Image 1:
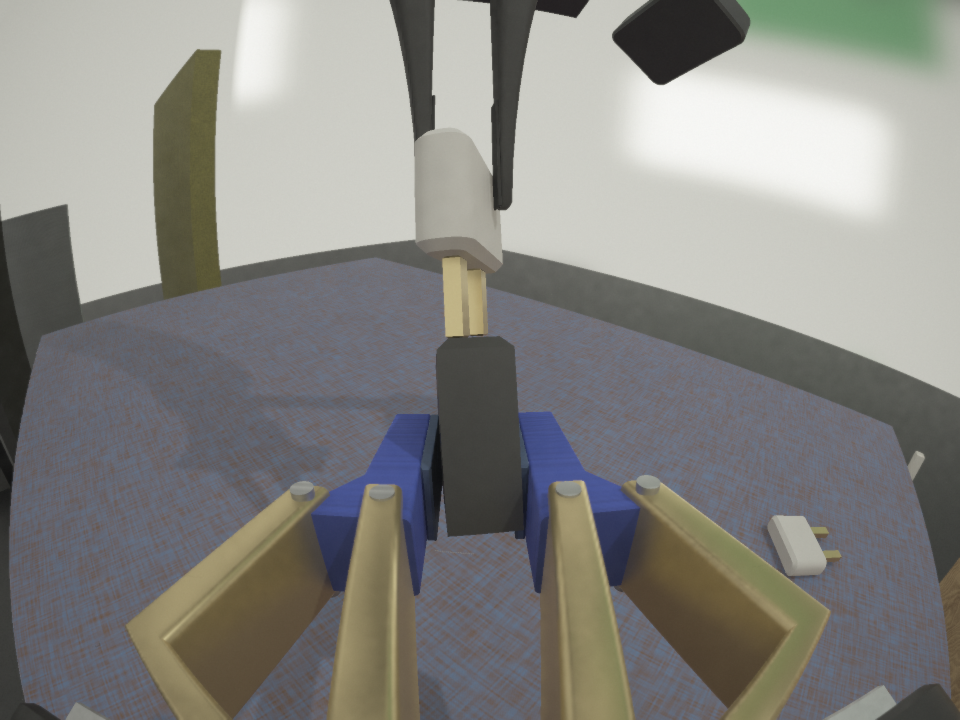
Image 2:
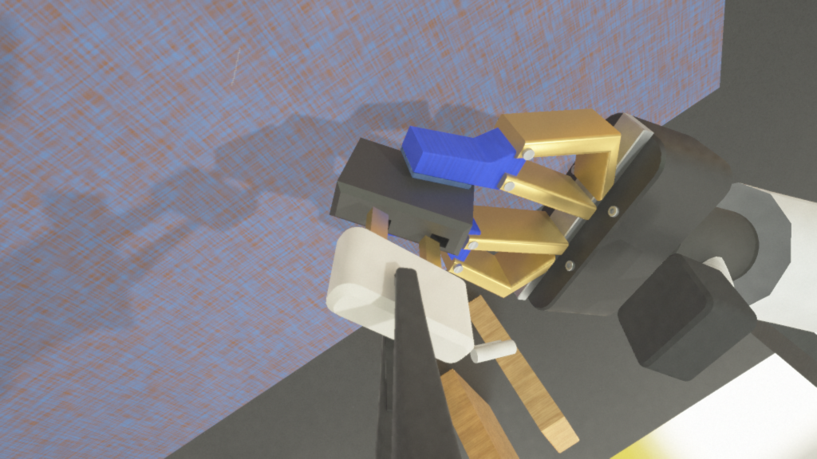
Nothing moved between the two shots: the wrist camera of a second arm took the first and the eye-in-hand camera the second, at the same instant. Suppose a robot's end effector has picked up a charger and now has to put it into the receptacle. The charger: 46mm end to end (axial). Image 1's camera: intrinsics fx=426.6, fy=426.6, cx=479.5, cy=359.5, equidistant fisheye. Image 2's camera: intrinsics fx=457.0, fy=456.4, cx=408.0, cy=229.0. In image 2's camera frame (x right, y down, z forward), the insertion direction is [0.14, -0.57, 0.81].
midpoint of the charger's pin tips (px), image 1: [469, 336]
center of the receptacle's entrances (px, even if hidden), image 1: [459, 347]
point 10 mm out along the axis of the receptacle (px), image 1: [457, 307]
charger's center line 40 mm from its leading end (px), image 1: [463, 183]
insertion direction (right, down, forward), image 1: [0.05, 1.00, -0.08]
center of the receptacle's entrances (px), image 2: [409, 231]
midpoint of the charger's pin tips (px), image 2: [404, 228]
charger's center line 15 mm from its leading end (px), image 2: [403, 256]
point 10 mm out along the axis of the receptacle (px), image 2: [406, 248]
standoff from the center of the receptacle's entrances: 3 mm
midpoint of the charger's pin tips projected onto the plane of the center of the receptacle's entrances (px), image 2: [405, 223]
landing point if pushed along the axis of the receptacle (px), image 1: [470, 348]
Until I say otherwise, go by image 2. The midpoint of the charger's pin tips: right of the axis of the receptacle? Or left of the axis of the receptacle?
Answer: left
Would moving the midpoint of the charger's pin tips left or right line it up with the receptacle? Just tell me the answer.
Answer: right
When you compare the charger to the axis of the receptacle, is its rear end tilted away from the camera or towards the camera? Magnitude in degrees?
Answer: away, 1°
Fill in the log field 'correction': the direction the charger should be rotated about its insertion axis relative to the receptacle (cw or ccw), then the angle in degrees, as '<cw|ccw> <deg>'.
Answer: ccw 19
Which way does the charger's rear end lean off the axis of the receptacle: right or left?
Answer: right
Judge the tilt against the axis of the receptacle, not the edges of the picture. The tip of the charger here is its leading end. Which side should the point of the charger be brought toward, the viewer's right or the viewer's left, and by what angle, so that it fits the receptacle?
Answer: The viewer's right, 8°
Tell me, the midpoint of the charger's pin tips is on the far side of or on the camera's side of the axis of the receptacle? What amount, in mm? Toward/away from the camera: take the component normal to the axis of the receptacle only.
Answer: camera's side, 3 mm
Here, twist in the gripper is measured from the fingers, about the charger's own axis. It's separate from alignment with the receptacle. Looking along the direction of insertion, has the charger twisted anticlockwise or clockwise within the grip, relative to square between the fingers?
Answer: clockwise
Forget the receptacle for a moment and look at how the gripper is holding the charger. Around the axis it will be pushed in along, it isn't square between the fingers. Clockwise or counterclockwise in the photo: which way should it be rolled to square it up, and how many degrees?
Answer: counterclockwise, 24 degrees
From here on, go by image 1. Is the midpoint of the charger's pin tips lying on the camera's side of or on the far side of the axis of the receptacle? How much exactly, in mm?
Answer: far side, 3 mm
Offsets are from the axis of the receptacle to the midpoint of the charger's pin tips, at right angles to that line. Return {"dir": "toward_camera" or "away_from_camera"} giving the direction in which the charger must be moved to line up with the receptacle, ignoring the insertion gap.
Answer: {"dir": "toward_camera"}
